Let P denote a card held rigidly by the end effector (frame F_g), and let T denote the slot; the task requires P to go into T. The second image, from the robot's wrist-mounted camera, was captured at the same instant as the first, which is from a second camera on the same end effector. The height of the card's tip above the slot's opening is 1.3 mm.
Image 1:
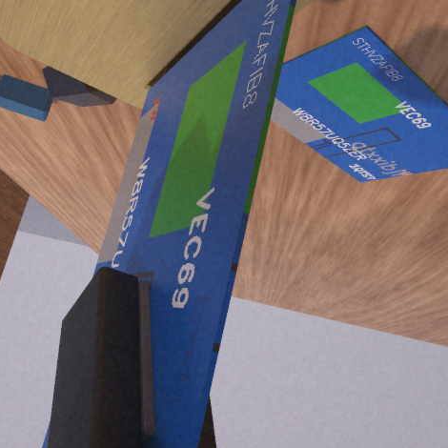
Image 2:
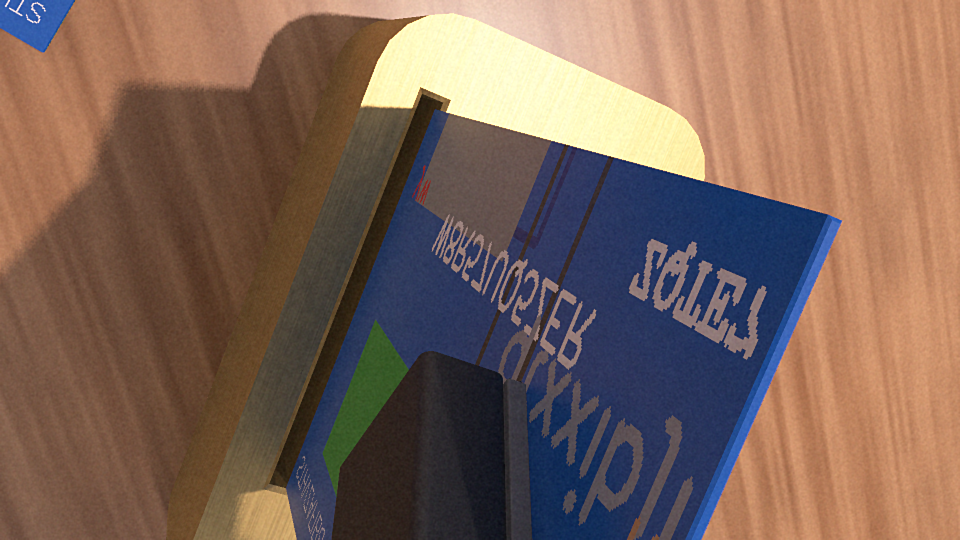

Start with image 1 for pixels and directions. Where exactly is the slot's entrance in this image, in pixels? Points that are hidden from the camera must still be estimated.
[211, 32]
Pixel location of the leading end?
[207, 35]
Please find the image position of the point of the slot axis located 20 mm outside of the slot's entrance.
[187, 121]
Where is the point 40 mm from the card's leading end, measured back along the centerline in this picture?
[155, 226]
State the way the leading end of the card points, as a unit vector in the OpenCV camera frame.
[0.27, -0.93, 0.24]
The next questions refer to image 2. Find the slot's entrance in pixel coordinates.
[355, 297]
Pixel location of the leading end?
[361, 303]
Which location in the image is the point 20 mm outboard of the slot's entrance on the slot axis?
[382, 339]
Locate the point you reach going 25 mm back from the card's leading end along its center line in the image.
[398, 358]
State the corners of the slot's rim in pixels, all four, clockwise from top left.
[423, 93], [444, 102], [291, 491], [269, 485]
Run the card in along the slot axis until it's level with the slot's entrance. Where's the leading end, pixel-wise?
[360, 300]
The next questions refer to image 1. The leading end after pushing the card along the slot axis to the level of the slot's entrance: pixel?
[208, 30]
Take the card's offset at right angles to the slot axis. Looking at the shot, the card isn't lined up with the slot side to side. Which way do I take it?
Right
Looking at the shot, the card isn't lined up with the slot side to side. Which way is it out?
Left
